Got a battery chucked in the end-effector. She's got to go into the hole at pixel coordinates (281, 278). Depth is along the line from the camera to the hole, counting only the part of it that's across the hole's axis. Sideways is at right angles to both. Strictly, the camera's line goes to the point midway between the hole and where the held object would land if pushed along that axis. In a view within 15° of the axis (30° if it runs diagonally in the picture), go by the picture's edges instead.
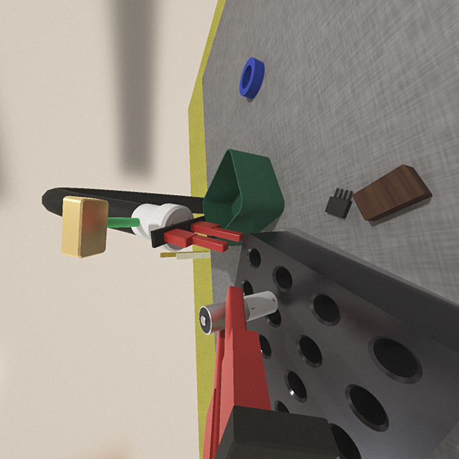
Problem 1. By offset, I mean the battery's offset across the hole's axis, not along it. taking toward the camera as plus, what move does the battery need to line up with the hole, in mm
+14.9 mm
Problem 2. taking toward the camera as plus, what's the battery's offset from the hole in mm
-14.9 mm
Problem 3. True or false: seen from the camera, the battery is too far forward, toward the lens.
False
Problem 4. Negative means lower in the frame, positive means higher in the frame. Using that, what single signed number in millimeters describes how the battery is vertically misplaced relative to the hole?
-15.1 mm
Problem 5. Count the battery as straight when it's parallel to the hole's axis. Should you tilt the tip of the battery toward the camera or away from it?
toward
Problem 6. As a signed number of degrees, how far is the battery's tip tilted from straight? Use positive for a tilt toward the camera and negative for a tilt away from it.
-4°
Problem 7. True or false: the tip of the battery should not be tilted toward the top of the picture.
False
